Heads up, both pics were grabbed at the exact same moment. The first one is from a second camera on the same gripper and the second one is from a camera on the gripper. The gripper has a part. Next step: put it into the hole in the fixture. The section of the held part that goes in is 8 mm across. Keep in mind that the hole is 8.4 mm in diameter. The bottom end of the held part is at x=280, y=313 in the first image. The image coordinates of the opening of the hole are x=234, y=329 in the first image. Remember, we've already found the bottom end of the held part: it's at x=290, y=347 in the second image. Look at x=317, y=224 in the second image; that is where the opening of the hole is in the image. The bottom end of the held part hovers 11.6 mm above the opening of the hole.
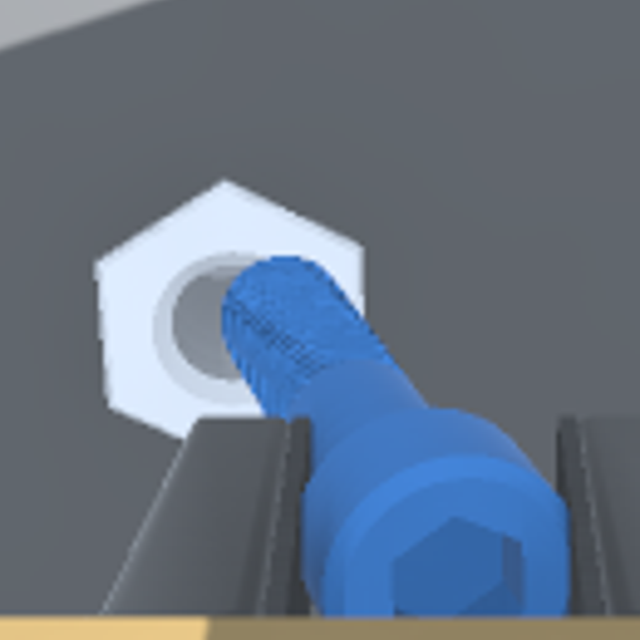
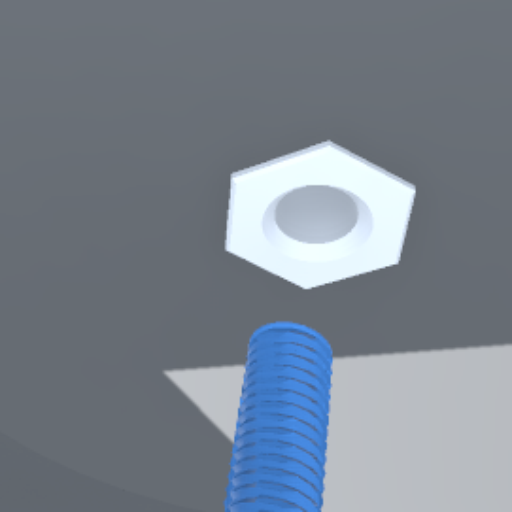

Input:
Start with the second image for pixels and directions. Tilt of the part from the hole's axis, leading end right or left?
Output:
right
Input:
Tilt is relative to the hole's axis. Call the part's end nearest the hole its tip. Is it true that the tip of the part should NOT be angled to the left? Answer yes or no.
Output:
no
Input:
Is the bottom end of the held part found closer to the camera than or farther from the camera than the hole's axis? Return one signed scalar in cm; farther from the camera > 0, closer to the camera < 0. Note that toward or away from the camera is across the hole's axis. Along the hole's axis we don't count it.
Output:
0.45
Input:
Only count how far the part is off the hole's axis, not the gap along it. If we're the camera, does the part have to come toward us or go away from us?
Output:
toward us
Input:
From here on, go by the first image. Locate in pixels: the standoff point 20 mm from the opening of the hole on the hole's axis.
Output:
x=248, y=441
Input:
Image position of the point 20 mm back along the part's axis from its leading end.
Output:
x=353, y=425
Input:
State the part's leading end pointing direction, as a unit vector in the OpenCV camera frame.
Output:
[-0.26, -0.34, 0.91]
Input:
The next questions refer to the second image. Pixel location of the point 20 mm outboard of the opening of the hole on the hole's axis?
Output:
x=333, y=394
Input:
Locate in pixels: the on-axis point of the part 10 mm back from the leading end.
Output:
x=280, y=439
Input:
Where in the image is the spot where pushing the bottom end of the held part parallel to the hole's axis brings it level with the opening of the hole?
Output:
x=285, y=256
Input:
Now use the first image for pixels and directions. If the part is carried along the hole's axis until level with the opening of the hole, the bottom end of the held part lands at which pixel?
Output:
x=269, y=257
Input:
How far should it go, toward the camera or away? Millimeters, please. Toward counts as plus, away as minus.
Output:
-4.7 mm
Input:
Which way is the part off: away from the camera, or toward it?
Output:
toward
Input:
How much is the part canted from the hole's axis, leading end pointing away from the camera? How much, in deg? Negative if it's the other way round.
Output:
0
